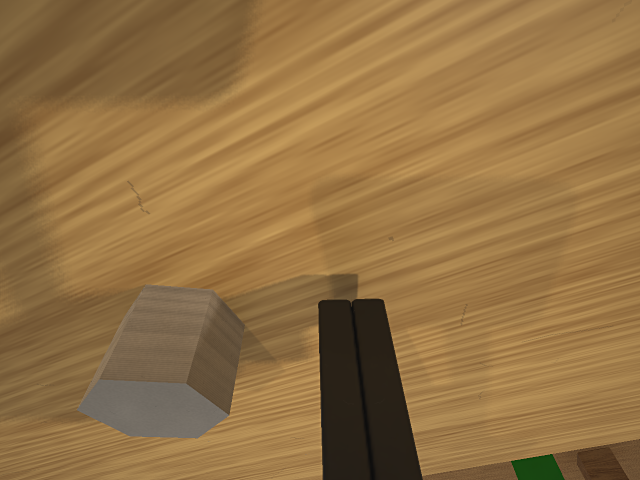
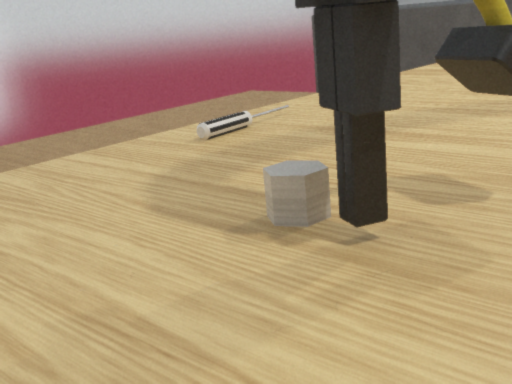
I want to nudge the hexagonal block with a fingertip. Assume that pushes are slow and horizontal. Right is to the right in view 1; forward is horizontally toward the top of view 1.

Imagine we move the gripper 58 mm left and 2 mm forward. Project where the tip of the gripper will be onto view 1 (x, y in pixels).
(158, 318)

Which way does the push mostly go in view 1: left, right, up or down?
left

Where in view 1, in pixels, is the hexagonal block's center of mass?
(172, 361)

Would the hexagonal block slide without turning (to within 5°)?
No.

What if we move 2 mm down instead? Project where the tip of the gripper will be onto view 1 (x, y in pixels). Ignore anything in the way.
(348, 313)

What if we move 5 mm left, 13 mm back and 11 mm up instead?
(335, 373)
